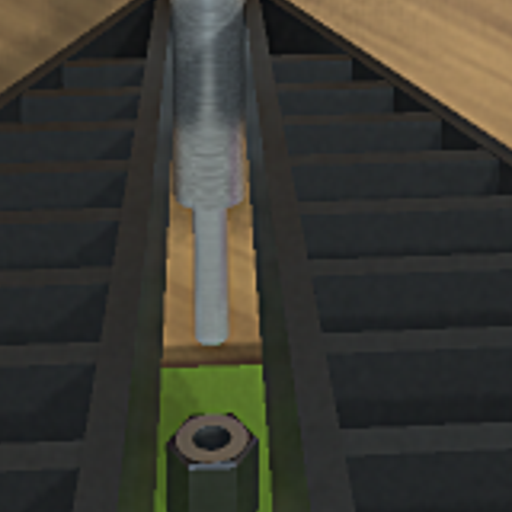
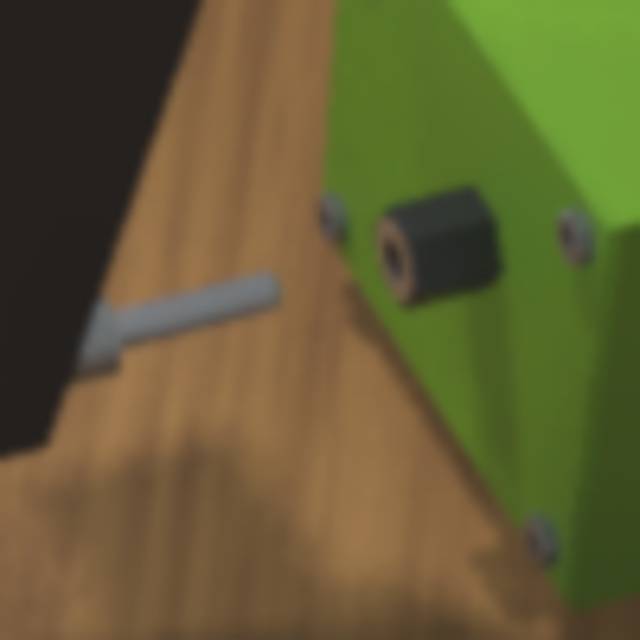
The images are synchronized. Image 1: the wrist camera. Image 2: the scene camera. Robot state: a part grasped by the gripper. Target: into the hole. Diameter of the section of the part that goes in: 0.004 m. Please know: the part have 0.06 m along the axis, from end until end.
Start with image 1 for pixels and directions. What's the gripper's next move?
It's lined up and straight, so push it straight in.
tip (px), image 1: [211, 339]
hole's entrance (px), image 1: [211, 438]
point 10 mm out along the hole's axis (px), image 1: [211, 359]
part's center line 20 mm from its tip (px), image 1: [209, 176]
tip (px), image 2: [276, 289]
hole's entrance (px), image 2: [393, 259]
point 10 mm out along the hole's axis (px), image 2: [301, 283]
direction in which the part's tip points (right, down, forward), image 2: [0.92, -0.27, 0.27]
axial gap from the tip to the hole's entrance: 12.7 mm
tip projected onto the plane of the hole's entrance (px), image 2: [393, 258]
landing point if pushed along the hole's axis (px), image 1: [212, 438]
